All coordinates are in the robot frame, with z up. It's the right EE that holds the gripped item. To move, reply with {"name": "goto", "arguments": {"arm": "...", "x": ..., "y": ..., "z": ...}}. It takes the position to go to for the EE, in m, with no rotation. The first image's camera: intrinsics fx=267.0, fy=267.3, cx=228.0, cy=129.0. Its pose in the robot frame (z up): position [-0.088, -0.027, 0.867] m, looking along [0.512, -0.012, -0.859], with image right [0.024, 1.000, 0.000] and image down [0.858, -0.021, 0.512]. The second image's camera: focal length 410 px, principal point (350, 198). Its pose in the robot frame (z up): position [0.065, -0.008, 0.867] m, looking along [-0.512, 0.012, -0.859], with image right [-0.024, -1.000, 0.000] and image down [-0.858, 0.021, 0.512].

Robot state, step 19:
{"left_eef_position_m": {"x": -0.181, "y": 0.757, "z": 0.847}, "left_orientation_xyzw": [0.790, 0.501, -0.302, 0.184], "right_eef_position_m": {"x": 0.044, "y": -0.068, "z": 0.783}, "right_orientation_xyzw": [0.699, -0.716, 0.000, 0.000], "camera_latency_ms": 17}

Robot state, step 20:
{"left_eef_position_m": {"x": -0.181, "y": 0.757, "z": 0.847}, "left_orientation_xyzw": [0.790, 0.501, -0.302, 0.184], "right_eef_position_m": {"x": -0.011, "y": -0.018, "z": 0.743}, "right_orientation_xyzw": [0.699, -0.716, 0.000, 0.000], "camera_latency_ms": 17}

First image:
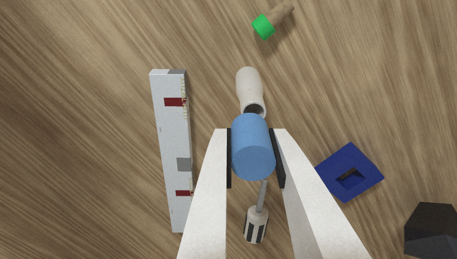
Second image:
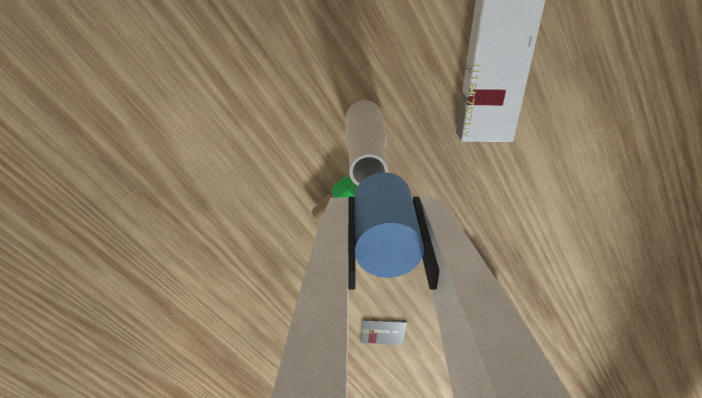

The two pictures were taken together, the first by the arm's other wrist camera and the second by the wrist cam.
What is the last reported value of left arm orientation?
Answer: [0.790, 0.501, -0.302, 0.184]
